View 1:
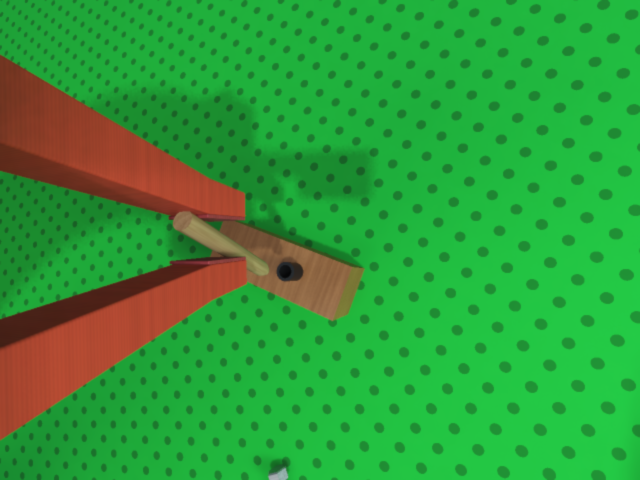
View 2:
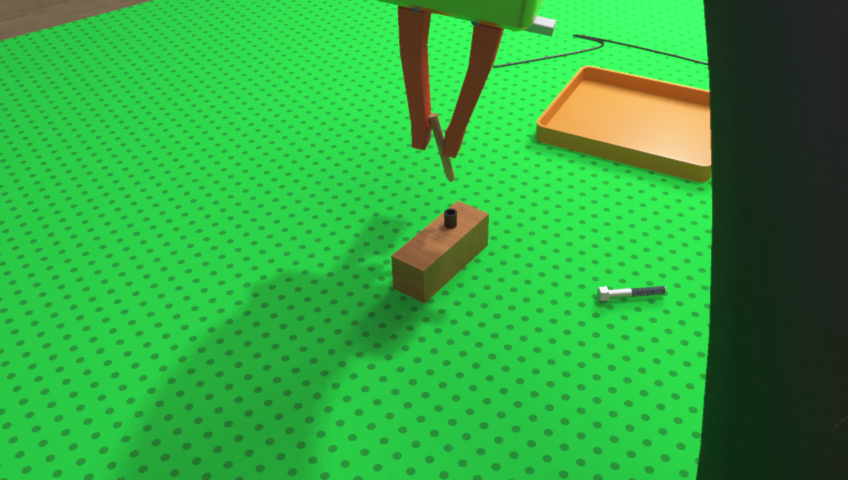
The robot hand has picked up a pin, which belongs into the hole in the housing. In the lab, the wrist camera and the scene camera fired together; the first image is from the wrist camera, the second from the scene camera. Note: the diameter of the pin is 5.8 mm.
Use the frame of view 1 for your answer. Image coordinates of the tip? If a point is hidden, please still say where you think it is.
(265, 270)
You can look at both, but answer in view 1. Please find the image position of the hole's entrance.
(285, 271)
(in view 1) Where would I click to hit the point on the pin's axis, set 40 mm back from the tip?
(202, 232)
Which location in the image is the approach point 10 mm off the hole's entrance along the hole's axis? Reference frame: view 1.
(275, 271)
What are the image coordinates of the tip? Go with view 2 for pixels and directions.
(451, 180)
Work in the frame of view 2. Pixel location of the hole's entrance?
(450, 212)
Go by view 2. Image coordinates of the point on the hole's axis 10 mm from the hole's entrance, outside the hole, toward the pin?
(450, 200)
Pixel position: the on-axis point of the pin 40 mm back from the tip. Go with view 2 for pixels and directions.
(436, 126)
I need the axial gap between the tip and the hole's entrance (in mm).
24.1 mm
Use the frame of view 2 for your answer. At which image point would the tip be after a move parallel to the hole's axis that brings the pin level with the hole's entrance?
(451, 209)
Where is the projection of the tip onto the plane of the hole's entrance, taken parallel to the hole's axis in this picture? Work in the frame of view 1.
(290, 271)
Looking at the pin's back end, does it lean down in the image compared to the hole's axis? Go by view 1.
no
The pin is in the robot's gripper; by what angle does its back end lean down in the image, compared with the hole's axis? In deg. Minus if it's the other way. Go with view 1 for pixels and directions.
-15
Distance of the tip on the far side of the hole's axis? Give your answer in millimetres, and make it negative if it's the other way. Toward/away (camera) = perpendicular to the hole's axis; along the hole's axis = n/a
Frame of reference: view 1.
-2.7
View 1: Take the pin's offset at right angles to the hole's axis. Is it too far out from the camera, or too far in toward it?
Too far in toward the camera, 2.7 mm.
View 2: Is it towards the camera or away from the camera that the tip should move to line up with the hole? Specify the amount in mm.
towards, 2.6 mm
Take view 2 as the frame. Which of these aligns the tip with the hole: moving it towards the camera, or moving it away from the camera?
towards
